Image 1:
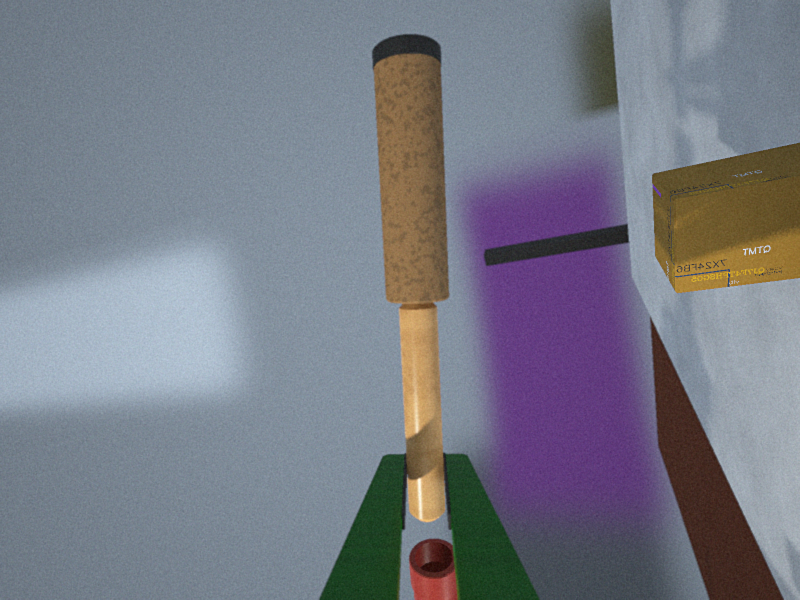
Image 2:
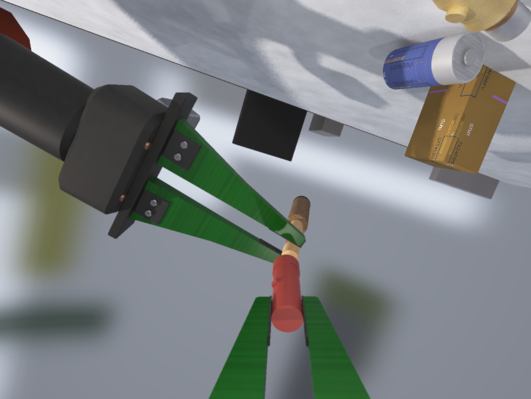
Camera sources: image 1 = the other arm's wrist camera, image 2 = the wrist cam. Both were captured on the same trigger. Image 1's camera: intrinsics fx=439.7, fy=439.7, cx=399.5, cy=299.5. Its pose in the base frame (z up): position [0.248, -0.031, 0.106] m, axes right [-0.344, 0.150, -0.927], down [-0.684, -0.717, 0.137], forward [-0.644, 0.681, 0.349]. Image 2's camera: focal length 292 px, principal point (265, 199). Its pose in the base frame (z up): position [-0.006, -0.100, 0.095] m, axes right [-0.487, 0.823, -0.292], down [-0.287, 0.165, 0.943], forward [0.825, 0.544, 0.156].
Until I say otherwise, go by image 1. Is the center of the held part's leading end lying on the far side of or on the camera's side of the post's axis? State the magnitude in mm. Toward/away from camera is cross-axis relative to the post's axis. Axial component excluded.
Camera's side, 1.6 mm
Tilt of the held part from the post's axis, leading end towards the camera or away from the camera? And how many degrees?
Towards, 7 degrees
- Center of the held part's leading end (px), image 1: (433, 556)
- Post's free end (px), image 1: (427, 514)
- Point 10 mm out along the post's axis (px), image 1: (428, 546)
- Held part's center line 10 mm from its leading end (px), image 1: (435, 584)
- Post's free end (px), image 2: (289, 259)
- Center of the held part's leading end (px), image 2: (286, 265)
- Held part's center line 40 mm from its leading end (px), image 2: (287, 314)
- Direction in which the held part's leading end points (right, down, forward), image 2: [0.06, -0.30, 0.95]
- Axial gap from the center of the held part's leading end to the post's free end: 12.0 mm
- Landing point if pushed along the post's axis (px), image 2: (288, 256)
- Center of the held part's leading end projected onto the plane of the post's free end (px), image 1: (432, 518)
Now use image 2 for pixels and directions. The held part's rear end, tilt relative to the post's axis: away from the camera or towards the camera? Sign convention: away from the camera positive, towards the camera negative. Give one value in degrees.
2
